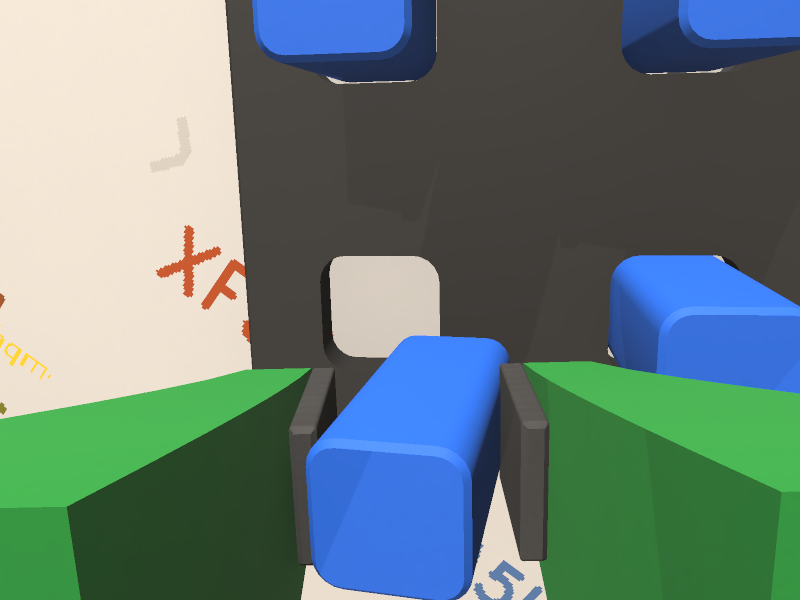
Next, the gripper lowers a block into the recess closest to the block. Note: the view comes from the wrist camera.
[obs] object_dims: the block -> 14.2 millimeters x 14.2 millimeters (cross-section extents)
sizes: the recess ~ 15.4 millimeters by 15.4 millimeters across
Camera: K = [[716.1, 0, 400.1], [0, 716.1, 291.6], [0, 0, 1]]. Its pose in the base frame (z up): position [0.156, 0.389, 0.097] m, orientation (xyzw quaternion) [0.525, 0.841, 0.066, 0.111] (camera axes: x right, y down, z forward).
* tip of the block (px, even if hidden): (452, 389)
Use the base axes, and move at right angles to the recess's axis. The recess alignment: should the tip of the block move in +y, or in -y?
-y
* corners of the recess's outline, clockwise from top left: (318, 255), (439, 255), (440, 372), (324, 370)
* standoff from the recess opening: 4 mm
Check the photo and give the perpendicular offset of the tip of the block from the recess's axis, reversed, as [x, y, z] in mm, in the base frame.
[-3.5, -12.4, 0.0]
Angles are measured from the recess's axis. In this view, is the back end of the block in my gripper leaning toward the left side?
Yes
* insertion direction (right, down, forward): [0.12, -0.23, 0.97]
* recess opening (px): (380, 314)
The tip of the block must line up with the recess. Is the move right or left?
left
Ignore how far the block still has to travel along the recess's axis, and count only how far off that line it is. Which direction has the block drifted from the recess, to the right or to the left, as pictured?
It has drifted to the right.
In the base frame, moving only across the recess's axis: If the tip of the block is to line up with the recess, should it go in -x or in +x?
-x
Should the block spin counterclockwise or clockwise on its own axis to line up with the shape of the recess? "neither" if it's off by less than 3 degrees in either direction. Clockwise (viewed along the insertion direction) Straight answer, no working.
neither
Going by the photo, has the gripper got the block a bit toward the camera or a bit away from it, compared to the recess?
A bit away from the camera, 5 mm.
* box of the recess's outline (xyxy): [318, 255, 440, 372]
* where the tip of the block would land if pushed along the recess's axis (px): (454, 379)
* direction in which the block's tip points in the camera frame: [0.24, -0.22, 0.95]
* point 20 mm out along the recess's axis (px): (351, 364)
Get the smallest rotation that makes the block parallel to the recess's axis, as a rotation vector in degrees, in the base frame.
[-7, -3, 0]
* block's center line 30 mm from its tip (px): (392, 511)
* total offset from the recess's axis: 13 mm
